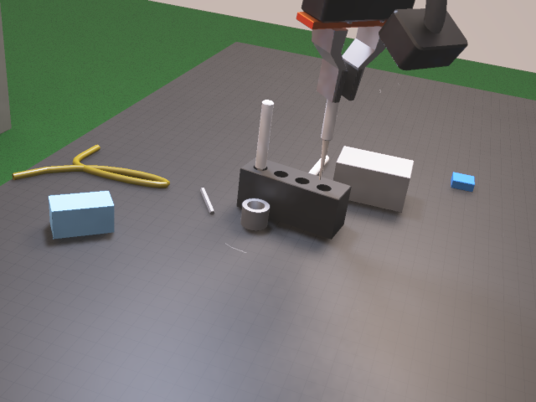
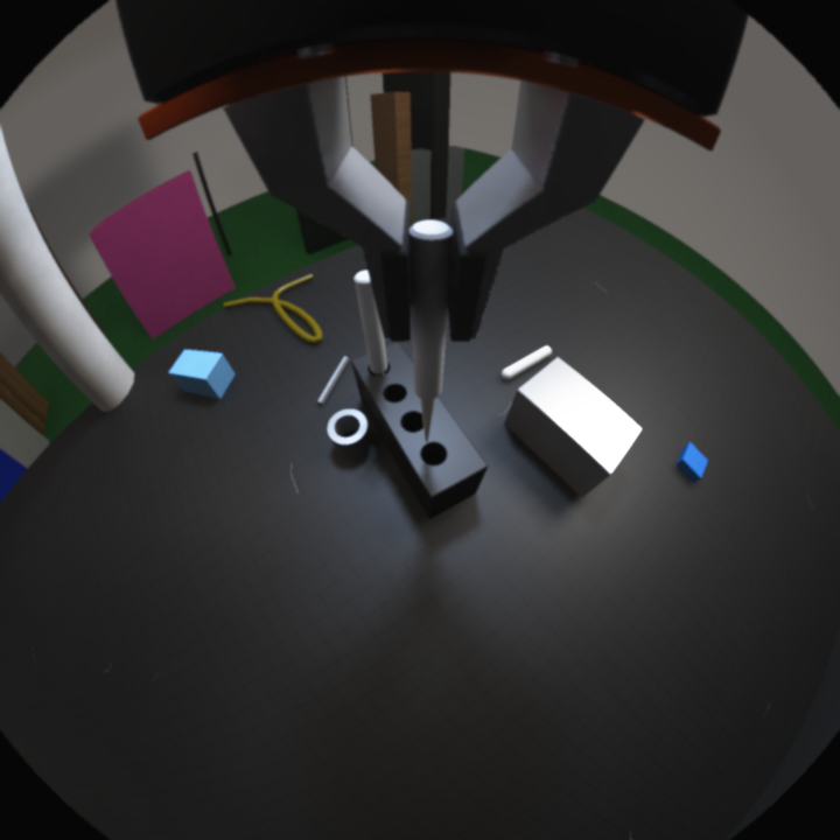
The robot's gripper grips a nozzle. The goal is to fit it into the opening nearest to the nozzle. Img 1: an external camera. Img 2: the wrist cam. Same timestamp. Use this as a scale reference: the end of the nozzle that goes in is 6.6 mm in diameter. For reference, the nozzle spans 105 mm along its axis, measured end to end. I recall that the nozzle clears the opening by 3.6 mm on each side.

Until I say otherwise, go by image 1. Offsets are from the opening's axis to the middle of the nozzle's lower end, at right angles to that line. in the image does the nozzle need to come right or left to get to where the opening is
right
